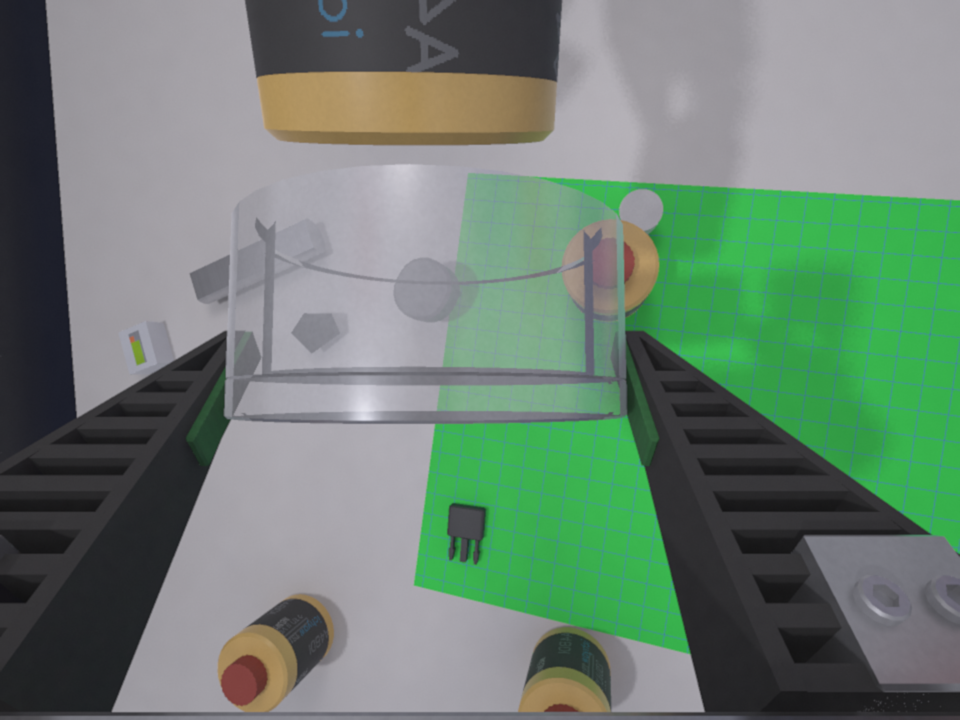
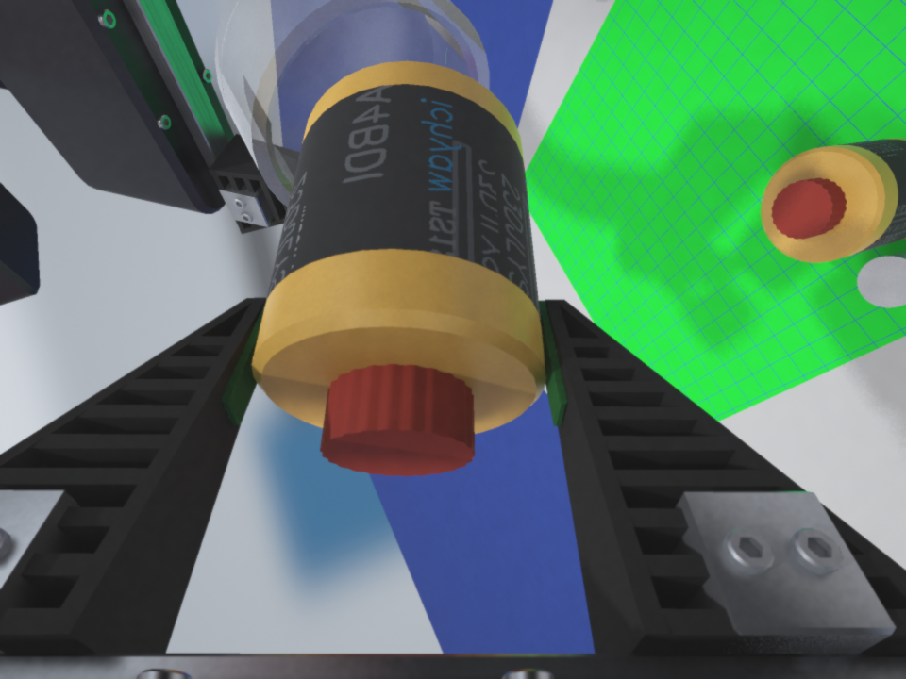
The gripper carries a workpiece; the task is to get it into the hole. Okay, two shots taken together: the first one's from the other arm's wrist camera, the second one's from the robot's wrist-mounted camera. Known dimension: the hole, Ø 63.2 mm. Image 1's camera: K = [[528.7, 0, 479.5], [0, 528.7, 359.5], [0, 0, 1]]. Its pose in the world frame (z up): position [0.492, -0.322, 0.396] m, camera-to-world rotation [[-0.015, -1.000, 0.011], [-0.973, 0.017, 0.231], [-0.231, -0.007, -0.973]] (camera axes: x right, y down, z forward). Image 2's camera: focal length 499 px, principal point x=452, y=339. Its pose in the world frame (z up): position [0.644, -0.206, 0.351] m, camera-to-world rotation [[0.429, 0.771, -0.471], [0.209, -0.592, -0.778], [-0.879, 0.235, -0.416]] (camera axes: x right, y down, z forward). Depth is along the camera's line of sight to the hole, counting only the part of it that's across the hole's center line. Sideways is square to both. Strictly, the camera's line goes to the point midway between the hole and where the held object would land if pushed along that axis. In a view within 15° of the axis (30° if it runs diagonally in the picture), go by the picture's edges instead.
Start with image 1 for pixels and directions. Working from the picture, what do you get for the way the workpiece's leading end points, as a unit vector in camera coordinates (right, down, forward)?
[-0.01, 0.91, 0.42]
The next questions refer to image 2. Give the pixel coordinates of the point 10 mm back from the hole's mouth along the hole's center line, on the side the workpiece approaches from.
x=396, y=148
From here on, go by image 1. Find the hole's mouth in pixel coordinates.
x=433, y=245
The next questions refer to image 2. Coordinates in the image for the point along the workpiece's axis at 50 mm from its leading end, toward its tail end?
x=406, y=318
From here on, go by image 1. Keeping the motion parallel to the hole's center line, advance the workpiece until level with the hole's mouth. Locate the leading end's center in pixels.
x=412, y=245
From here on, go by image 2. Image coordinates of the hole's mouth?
x=381, y=128
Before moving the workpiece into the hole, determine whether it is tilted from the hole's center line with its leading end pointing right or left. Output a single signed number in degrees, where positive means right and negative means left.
26
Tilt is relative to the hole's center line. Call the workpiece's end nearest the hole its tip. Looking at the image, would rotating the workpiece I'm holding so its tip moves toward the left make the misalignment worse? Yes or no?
No
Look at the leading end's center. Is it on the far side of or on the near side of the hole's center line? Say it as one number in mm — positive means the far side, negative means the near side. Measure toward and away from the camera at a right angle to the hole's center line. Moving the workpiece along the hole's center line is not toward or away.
-3.8
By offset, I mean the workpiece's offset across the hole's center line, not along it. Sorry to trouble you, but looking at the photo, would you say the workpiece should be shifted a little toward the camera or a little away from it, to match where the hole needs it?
away
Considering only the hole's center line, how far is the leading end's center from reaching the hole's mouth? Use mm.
22.4 mm
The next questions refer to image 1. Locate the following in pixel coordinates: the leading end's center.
x=413, y=138
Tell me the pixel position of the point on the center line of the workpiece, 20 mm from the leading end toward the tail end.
x=409, y=25
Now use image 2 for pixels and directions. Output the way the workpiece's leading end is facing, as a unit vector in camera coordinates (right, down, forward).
[0.00, -0.86, 0.50]
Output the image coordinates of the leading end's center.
x=415, y=161
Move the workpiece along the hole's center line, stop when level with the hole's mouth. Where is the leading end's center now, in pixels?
x=380, y=115
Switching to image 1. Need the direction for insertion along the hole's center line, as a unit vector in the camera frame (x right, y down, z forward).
[0.00, 1.00, -0.07]
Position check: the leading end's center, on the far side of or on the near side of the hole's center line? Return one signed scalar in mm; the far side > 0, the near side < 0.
0.6
